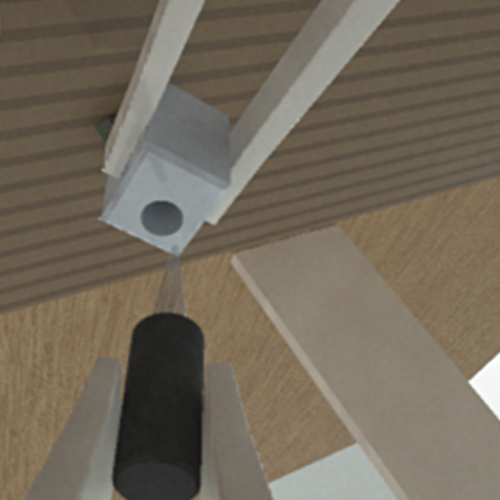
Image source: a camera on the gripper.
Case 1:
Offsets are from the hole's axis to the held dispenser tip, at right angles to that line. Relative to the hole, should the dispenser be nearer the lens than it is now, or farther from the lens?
Farther
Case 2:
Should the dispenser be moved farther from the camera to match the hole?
Yes
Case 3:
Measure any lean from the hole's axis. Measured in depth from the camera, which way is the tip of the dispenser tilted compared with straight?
Away from the camera
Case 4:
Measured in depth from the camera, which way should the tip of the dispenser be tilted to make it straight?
Toward the camera
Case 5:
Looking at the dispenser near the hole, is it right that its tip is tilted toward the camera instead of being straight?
No
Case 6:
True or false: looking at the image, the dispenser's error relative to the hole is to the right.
True
